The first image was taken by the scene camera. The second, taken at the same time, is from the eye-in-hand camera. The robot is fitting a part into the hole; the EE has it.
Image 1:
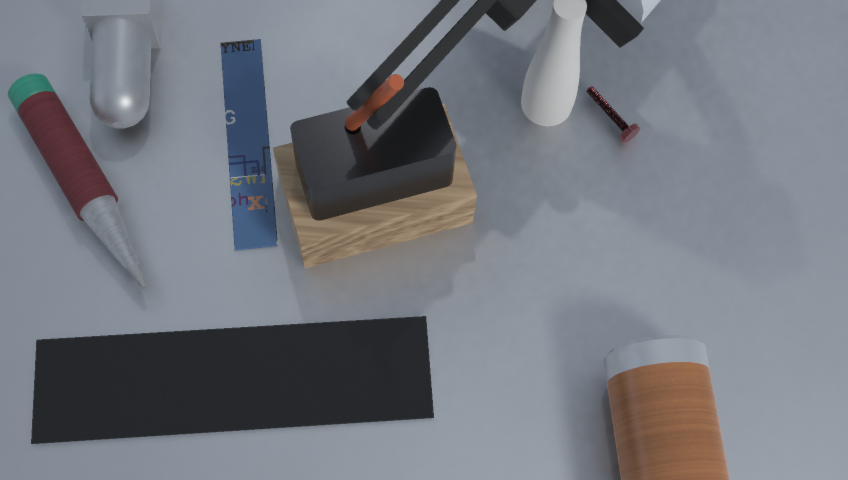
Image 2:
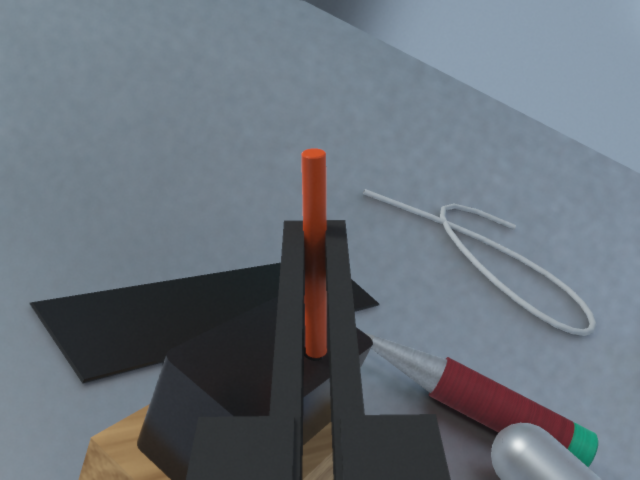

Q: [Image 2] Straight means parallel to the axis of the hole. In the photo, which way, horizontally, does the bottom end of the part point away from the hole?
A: Right
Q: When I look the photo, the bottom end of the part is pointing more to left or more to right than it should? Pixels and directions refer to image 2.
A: right
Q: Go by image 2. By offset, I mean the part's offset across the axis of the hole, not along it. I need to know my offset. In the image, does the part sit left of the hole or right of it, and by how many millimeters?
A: Right of it, 1.0 mm
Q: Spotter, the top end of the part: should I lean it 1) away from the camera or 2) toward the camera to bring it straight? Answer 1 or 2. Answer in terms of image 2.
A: 1
